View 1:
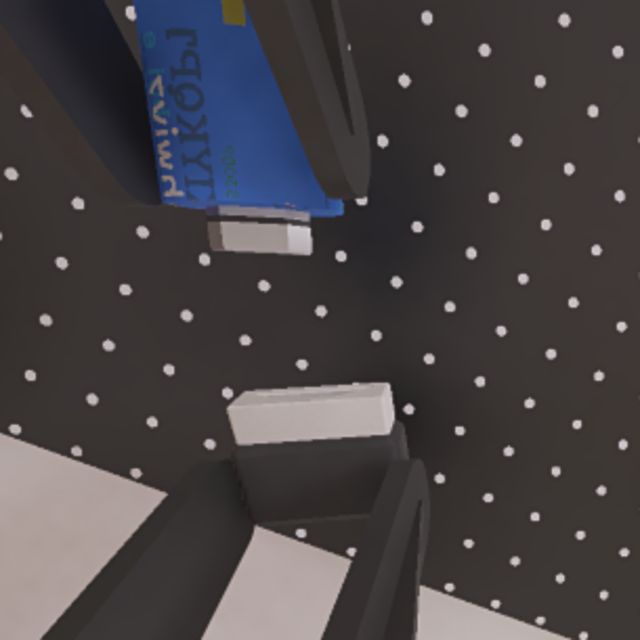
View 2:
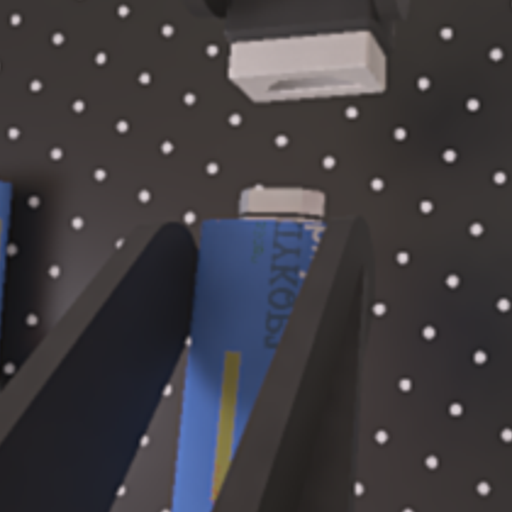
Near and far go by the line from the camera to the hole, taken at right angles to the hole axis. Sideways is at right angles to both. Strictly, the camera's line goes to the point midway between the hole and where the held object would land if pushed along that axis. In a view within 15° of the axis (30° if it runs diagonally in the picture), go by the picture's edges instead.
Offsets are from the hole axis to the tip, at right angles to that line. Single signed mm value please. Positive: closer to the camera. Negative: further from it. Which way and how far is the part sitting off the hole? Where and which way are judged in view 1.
8.7
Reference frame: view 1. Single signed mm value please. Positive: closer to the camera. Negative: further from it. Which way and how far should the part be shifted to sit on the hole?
-8.7
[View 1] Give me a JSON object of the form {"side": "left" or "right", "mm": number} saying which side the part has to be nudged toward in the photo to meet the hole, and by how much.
{"side": "right", "mm": 3.1}
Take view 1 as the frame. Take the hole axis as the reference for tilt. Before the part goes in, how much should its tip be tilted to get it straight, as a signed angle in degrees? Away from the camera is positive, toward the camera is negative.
+7°
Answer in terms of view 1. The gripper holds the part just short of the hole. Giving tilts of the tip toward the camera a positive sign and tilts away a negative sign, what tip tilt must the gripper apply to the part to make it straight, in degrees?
-7°
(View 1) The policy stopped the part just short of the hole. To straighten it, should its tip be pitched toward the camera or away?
Its tip should be pitched away from the camera.
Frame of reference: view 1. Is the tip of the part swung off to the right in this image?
No.
